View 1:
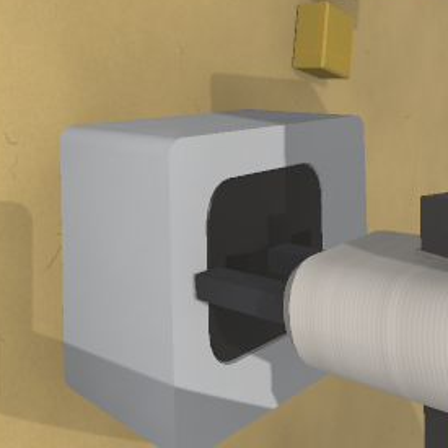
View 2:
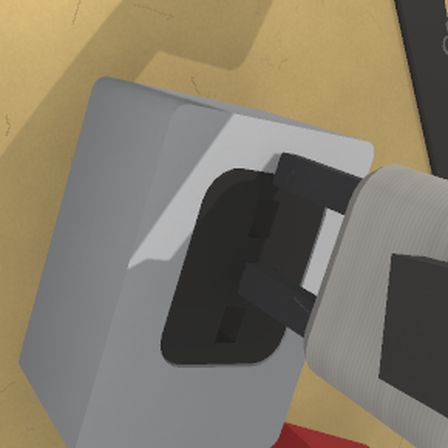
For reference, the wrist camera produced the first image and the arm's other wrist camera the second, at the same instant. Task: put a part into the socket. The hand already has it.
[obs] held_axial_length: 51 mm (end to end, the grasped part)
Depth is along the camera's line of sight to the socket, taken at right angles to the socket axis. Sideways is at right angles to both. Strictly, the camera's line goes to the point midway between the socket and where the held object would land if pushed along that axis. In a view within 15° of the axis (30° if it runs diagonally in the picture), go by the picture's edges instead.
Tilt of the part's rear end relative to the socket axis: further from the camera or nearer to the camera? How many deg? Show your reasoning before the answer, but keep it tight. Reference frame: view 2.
Tip at (264, 223)
10 mm back along its center line: (315, 249)
If it were straight, that would be at (312, 249)
The difference has a component of 3.1 px further from the camera
At about 3.84 px/mm, that's 3.1 / 3.84 = 0.8 mm
Its rear end leans asin(0.8 / 10) = 5° that way, so its tip points nearer to the camera
Final answer: further, 5°
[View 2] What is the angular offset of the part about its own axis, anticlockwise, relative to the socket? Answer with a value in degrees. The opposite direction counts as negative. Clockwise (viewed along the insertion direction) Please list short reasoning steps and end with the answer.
Across its tip, its midline runs from (242, 291) to (287, 152)
Matched to the socket, that would run from (242, 291) to (287, 152)
So it's rolled about 0°
Final answer: 0
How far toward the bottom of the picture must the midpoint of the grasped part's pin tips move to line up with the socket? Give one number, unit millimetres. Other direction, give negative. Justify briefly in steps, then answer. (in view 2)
Tip at (264, 223), socket at (247, 272)
Gap along the axis ≈ 0.3 mm
Pushed straight in, it lands at (262, 222)
Its miss has a component of 51.4 px toward the top of the picture
Scale that way ≈ 5.22 px/mm
Offset = 51.4 / 5.22 = 9.8 mm
Final answer: 9.8
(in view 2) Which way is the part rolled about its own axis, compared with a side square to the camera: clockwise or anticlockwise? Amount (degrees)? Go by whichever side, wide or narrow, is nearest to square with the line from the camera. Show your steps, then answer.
Across its tip, its midline runs from (242, 291) to (287, 152)
Square to the camera, that would run from (230, 289) to (298, 156)
So it's rolled about 15° anticlockwise
Final answer: anticlockwise, 15°
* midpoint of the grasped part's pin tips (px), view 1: (242, 268)
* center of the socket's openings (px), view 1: (271, 256)
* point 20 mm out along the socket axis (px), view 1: (402, 291)
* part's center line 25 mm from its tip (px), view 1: (417, 307)
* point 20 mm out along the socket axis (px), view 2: (349, 340)
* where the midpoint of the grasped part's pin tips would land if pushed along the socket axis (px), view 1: (240, 267)
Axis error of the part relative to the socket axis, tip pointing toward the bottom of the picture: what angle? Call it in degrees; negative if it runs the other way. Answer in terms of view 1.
5
